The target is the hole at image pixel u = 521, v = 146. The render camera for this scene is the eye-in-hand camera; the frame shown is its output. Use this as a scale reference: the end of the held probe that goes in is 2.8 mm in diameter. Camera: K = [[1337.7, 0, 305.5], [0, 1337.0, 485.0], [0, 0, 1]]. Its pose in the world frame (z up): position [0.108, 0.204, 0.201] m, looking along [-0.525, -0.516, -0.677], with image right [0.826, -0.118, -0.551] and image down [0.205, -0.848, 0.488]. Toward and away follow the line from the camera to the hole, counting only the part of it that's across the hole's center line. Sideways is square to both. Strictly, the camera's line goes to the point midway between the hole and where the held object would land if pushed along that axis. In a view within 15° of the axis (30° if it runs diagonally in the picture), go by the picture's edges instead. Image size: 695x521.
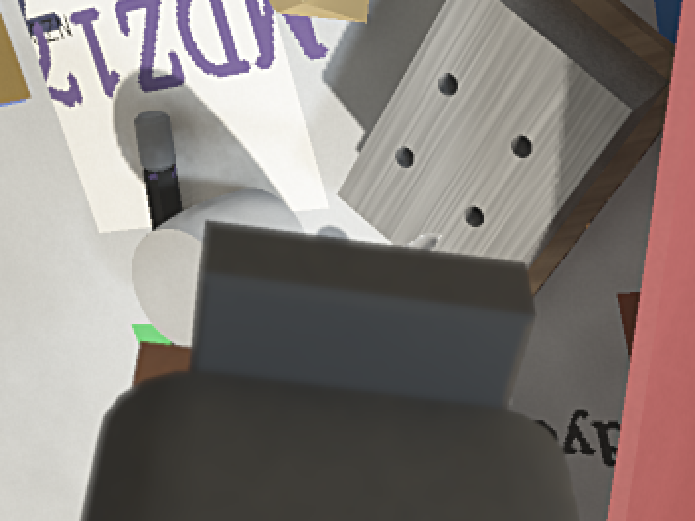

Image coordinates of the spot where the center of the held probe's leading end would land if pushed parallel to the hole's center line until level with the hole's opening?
(512,179)

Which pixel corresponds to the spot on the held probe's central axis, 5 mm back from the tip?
(423,245)

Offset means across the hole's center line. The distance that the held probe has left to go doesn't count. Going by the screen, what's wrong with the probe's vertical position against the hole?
It's low

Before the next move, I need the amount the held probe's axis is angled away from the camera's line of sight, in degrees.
34°

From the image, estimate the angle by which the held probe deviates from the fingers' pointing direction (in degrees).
33°

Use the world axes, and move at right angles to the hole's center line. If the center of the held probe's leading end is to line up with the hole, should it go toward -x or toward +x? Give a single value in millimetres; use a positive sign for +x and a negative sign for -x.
+1.8

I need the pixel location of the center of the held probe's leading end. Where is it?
(440,233)

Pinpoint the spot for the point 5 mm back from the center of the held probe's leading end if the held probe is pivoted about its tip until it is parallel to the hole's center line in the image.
(423,246)

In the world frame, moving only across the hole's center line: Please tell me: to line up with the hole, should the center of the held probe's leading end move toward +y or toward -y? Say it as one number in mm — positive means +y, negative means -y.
+5.5

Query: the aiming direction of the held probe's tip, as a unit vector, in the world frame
[-0.02, -0.05, -1.00]

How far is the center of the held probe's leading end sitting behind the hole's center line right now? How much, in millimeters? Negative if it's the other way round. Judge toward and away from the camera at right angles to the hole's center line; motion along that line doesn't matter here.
+4.7

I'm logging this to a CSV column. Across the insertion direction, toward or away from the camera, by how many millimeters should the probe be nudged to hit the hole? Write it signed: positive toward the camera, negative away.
4.7

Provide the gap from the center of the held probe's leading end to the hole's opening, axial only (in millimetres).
23.4 mm

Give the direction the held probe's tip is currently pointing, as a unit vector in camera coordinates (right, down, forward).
[0.54, -0.45, 0.71]

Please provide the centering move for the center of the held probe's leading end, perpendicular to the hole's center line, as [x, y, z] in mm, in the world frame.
[1.8, 5.5, 0.0]
